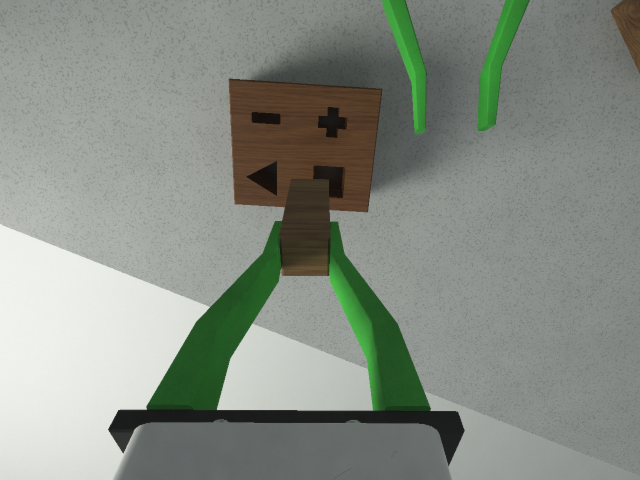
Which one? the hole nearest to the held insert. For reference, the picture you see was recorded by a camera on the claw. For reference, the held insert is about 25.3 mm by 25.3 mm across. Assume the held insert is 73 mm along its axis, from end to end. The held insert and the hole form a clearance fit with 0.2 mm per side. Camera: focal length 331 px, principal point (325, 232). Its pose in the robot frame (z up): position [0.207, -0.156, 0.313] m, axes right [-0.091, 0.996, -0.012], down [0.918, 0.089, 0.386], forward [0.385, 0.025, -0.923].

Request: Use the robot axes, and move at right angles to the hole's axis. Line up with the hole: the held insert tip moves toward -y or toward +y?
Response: +y
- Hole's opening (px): (328, 182)

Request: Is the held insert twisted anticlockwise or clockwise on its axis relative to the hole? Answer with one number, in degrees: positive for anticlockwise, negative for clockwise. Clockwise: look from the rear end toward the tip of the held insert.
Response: +3
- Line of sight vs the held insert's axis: 26°
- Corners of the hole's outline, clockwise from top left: (313, 165), (345, 167), (343, 198), (312, 196)
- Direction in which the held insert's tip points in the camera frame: [0.00, -0.53, 0.85]
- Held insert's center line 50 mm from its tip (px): (307, 234)

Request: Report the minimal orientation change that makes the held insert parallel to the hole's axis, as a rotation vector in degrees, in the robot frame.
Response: [2, -9, 0]

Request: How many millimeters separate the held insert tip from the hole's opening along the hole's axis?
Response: Hard to tell when looking along the axis: about 22 to 50 mm. A look from the side would help.

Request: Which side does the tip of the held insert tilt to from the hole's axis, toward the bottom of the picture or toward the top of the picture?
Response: Up
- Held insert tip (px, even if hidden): (310, 195)
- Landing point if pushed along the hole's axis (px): (312, 180)
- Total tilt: 10°
